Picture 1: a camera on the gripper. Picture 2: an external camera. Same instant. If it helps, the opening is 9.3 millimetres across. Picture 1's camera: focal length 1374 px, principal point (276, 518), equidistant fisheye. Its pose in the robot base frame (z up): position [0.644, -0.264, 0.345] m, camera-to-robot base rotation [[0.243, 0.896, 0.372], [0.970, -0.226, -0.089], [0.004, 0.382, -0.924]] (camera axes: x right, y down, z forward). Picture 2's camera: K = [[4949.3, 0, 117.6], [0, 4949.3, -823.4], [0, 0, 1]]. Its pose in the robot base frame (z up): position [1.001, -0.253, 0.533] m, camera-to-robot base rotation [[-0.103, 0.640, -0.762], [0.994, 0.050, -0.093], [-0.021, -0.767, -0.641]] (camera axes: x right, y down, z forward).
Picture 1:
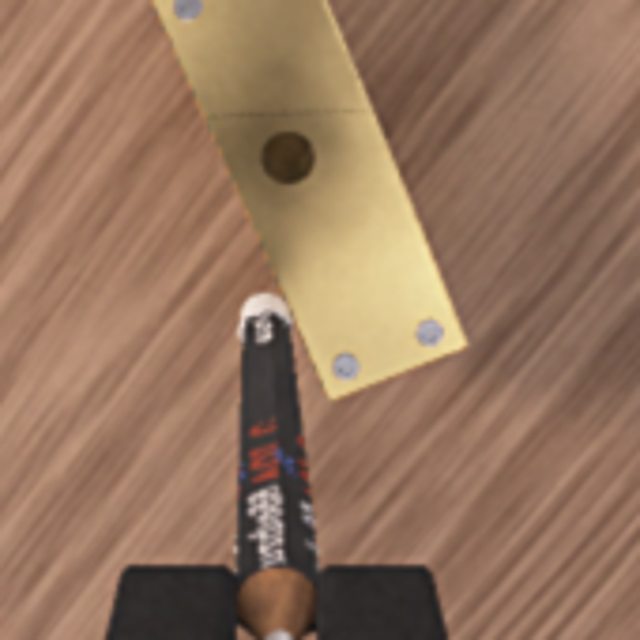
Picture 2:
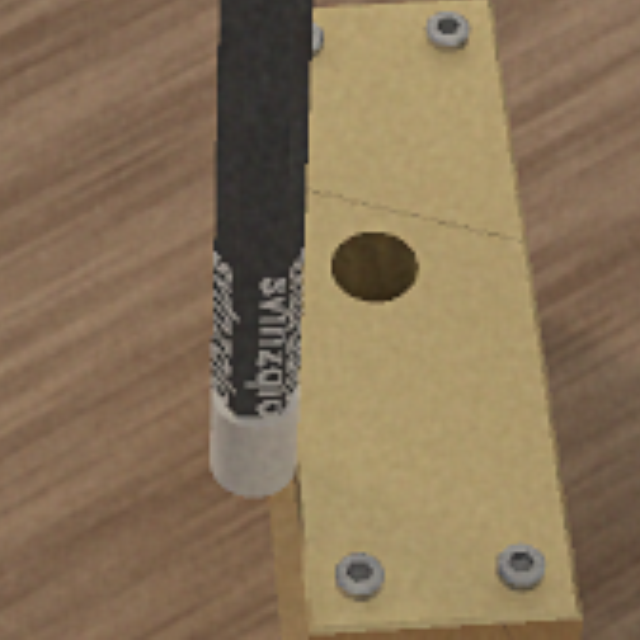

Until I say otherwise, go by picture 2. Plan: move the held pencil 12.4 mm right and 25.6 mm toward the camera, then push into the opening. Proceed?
No. That move goes the wrong way. Shift the held pencil 12.4 mm right and 25.6 mm away from the camera. Then slide it straight in.
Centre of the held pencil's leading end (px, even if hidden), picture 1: (265, 317)
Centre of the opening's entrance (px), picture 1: (288, 158)
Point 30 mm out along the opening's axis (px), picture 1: (290, 183)
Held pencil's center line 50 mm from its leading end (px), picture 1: (268, 393)
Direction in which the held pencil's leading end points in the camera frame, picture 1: [-0.02, -0.36, 0.93]
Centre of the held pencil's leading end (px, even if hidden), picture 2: (253, 467)
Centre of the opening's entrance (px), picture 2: (374, 266)
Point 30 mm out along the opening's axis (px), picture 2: (378, 81)
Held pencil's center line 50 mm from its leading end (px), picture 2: (262, 142)
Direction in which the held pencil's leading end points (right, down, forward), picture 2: [0.00, 0.78, 0.62]
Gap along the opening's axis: 0.3 mm
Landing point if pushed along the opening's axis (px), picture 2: (253, 468)
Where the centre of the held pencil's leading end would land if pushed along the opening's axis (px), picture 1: (265, 316)
